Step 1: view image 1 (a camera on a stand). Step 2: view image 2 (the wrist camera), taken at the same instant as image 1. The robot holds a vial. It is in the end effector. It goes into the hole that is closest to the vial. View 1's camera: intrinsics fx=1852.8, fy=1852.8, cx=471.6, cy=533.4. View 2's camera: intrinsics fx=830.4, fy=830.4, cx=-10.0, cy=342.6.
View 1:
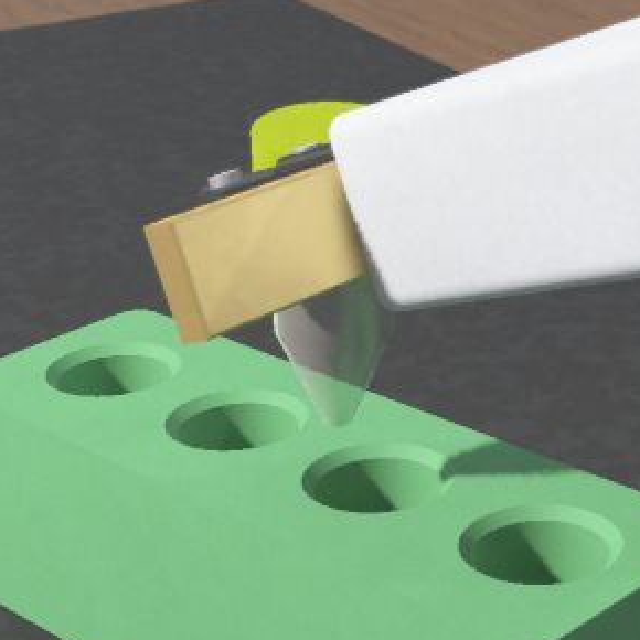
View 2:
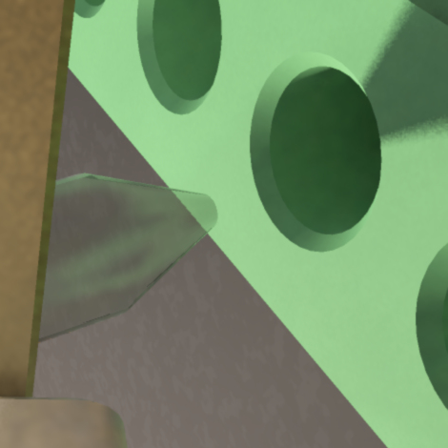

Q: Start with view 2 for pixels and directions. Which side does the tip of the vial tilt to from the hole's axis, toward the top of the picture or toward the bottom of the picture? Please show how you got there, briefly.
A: Tip at (206, 211)
20 mm back along its center line: (78, 251)
If it were straight, that would be at (73, 239)
The difference has a component of 12.8 px toward the bottom of the picture
At about 7.72 px/mm, that's 12.8 / 7.72 = 1.7 mm
Its back end leans asin(1.7 / 20) = 5° that way, so its tip points toward the top of the picture
Answer: Up
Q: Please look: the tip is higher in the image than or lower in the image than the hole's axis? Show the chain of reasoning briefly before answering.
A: Tip at (206, 211), hole at (308, 155)
Gap along the axis ≈ 13.1 mm
Pushed straight in, it lands at (287, 193)
Its miss has a component of 33.9 px toward the bottom of the picture
Scale that way ≈ 7.35 px/mm
Offset = 33.9 / 7.35 = 4.6 mm
Answer: Lower
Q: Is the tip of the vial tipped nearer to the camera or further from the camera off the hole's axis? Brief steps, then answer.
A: Tip at (206, 211)
20 mm back along its center line: (78, 251)
If it were straight, that would be at (73, 239)
The difference has a component of 2.9 px nearer to the camera
At about 2.92 px/mm, that's 2.9 / 2.92 = 1.0 mm
Its back end leans asin(1.0 / 20) = 3° that way, so its tip points further from the camera
Answer: Further
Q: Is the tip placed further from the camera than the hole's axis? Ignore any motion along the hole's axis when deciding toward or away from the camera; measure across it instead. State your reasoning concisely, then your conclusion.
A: View 2: tip at (206, 211), hole at (308, 155)
View 1: tip at (337, 419), hole at (378, 476)
Let g be the gap along the axis, d the offset away from view 2's camera, and s the offset downward in view 2
s ≈ 4.6 mm
In view 2 it looks 13.7 mm out along the axis: 0.79 g + 0.61 d - 0.01 s = 13.7
In view 1 it looks -6.0 mm across the axis (right is positive): -0.99 d - 0.1 s = -6.0
Solving: g = 13.1 mm, d = 5.6 mm
Answer: Yes
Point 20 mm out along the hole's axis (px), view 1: (370, 369)
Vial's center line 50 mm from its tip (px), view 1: (327, 131)
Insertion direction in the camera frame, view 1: [0.04, 0.87, 0.48]
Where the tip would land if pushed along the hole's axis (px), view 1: (343, 489)
